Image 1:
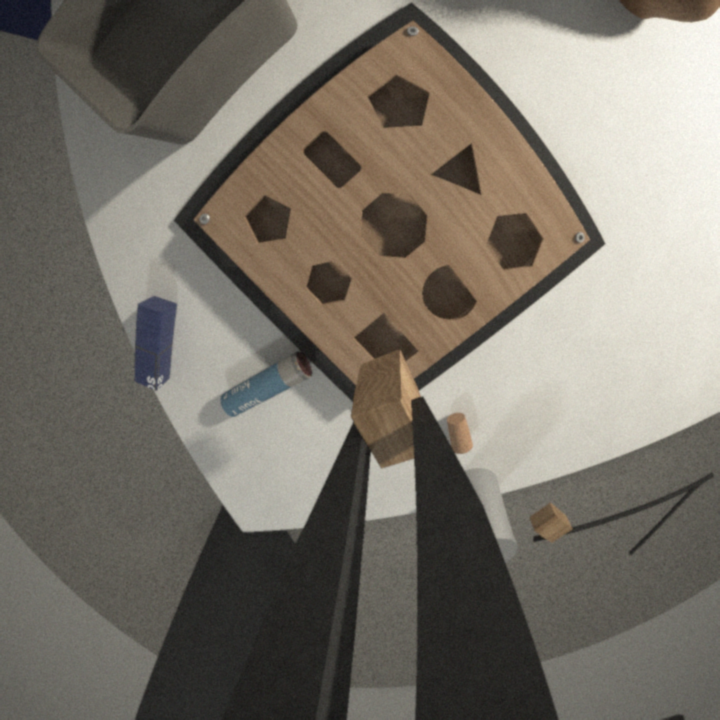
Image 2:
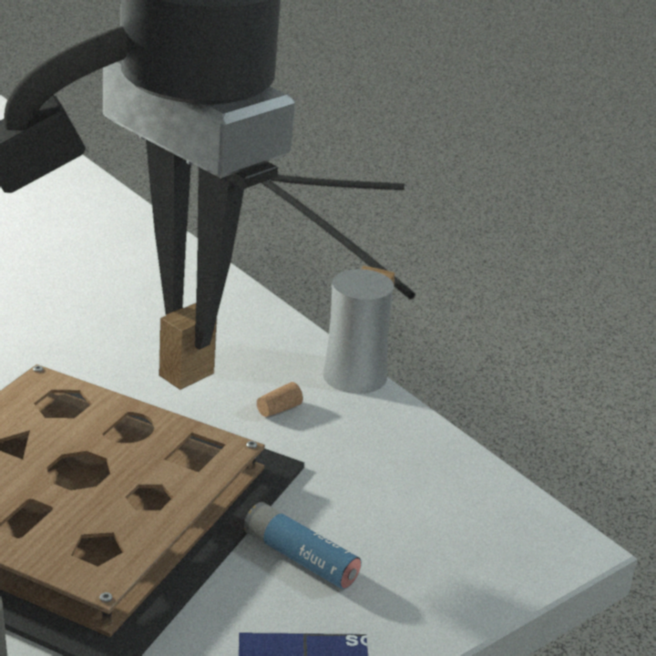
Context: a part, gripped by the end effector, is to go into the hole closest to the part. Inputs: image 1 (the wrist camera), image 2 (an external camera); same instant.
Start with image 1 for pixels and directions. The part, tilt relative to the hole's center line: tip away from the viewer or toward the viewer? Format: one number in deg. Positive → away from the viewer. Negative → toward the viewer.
-1
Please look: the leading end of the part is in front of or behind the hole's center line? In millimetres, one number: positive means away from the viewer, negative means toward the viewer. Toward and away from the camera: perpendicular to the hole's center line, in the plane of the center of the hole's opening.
-4.4
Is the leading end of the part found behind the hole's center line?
no
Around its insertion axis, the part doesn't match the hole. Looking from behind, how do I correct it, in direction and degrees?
Counter-clockwise by 17°
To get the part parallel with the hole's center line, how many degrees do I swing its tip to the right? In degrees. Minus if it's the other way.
-2
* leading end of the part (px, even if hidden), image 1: (391, 381)
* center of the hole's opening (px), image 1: (386, 344)
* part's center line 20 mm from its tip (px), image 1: (391, 407)
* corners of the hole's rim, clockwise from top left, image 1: (352, 338), (384, 312), (418, 351), (387, 375)
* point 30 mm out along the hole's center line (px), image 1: (386, 368)
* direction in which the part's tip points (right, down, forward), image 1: [0.09, -0.44, 0.90]
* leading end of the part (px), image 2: (186, 375)
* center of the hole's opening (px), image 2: (195, 451)
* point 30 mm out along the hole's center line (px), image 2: (195, 407)
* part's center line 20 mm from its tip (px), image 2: (187, 344)
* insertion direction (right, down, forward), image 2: [-0.06, 0.85, 0.52]
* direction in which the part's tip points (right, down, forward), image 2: [-0.09, 0.84, 0.53]
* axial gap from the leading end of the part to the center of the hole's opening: 50.9 mm
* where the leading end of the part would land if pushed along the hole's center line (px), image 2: (186, 451)
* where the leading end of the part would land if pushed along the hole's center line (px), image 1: (389, 337)
